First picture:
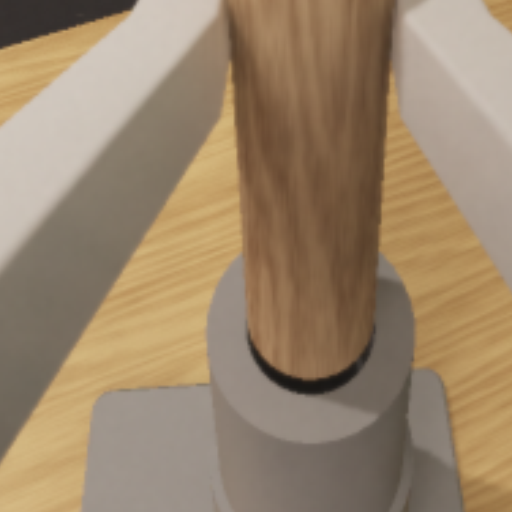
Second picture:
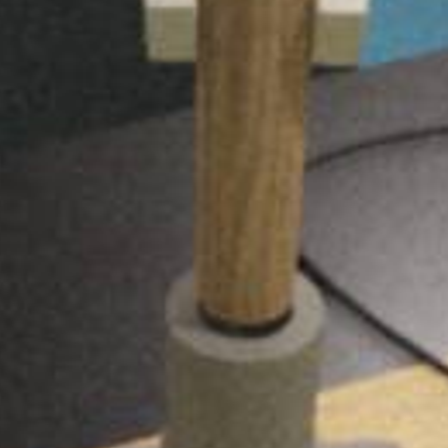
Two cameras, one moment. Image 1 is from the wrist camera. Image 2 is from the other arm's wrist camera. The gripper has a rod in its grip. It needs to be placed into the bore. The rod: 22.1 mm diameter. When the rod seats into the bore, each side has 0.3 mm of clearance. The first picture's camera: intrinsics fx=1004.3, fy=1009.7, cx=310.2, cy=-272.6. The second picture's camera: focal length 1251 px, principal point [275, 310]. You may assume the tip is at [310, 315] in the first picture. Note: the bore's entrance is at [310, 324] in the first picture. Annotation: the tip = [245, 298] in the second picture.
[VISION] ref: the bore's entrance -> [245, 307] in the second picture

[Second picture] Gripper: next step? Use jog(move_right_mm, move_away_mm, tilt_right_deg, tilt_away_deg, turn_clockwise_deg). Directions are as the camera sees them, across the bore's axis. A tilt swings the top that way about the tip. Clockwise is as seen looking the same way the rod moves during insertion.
jog(0.0, 0.0, 0, 0, 0)
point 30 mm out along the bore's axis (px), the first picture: [310, 223]
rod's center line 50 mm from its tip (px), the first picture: [310, 132]
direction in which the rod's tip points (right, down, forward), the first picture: [0.00, 0.85, 0.53]
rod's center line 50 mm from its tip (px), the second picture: [251, 106]
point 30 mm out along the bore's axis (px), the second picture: [248, 199]
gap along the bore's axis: 2.7 mm
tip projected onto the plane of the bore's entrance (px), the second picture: [245, 307]
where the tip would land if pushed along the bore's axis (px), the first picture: [310, 324]
